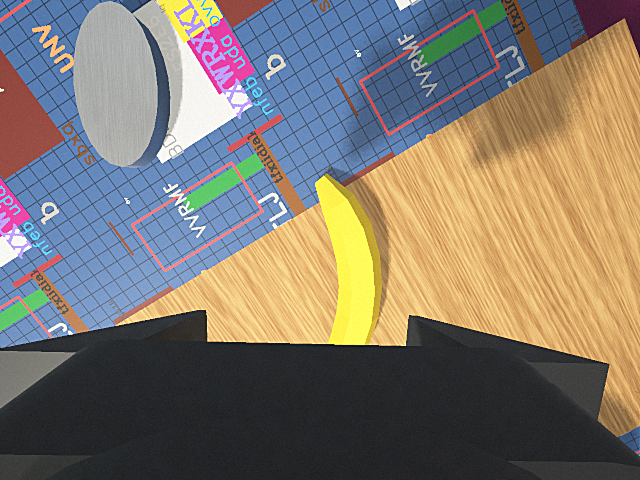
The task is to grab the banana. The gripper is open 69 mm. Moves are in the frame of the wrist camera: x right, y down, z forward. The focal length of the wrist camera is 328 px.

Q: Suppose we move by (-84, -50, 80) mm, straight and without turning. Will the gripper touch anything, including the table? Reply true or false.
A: false

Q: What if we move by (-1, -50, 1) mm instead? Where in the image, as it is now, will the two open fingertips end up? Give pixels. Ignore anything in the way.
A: (204, 185) and (402, 193)

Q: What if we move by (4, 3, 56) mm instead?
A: (253, 305) and (386, 308)
